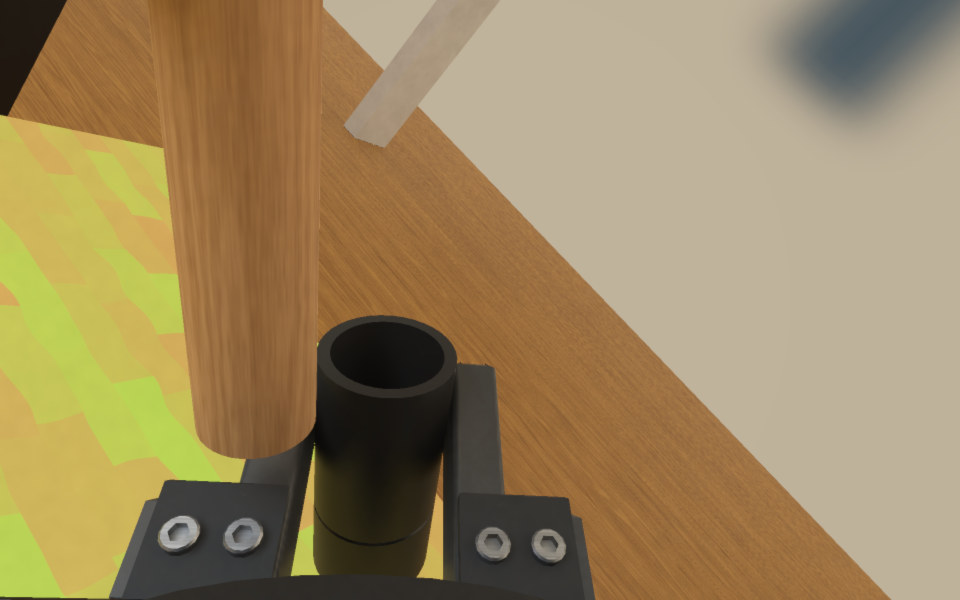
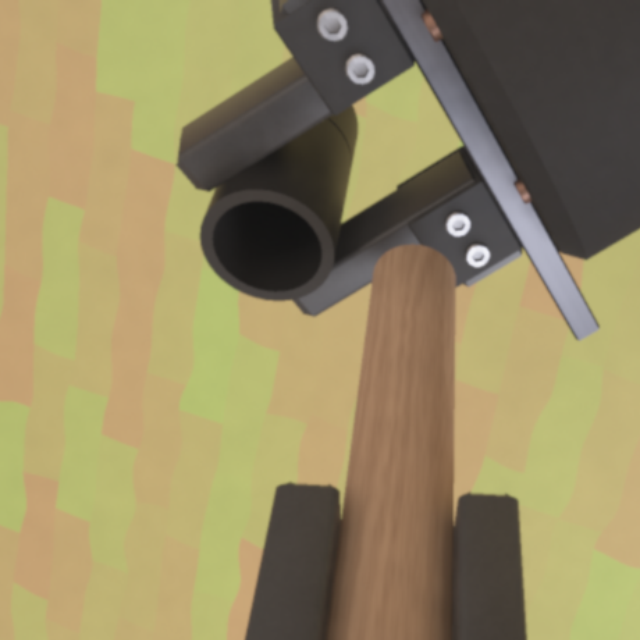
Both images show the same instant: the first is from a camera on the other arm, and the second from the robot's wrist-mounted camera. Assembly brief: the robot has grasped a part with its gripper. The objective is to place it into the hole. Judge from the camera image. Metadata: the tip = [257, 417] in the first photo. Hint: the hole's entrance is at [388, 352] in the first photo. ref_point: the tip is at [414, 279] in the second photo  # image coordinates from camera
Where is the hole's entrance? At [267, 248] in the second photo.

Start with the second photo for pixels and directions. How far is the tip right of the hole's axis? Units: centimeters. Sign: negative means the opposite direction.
2.7
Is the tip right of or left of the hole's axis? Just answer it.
Right
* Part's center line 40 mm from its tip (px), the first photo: [243, 120]
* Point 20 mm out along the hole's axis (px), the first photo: [397, 247]
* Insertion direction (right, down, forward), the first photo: [-0.15, 0.85, 0.50]
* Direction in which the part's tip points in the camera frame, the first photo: [-0.15, 0.85, 0.50]
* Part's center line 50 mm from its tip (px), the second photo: [400, 481]
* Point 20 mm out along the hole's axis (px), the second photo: [248, 315]
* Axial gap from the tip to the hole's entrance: 0.3 cm
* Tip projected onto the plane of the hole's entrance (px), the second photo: [415, 270]
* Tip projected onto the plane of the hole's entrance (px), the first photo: [258, 433]
